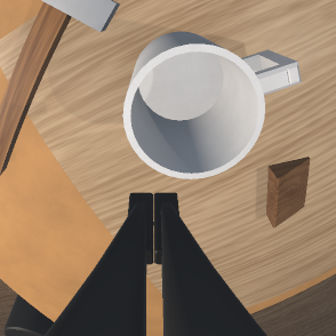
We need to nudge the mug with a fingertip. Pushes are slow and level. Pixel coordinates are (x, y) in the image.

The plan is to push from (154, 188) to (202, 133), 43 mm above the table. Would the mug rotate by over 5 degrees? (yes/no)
yes
